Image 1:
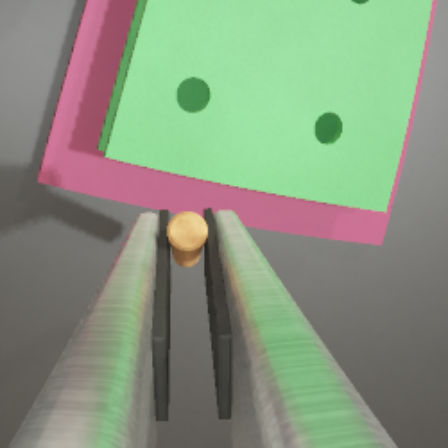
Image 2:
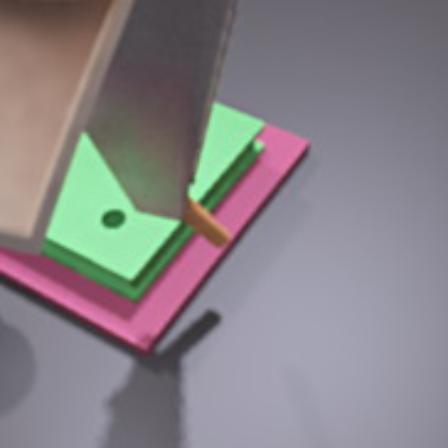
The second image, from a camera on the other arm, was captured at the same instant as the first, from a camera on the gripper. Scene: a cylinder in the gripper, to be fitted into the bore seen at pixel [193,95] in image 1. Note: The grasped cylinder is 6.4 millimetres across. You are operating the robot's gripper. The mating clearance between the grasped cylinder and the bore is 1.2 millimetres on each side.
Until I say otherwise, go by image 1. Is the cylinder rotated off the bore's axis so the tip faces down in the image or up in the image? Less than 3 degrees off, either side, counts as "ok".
Down

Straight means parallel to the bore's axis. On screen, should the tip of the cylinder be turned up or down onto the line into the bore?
up

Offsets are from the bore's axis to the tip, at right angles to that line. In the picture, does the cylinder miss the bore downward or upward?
It misses downward in the picture.
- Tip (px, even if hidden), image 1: (186, 254)
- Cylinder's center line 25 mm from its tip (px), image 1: (186, 245)
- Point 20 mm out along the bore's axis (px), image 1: (221, 101)
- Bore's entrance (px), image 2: (113, 219)
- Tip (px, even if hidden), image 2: (221, 239)
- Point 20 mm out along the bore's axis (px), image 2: (104, 177)
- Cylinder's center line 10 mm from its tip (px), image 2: (205, 225)
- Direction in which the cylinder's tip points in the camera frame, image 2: [0.47, 0.31, 0.82]
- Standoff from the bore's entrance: 5.6 mm
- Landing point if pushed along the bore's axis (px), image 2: (222, 250)
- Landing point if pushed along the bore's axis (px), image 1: (179, 247)
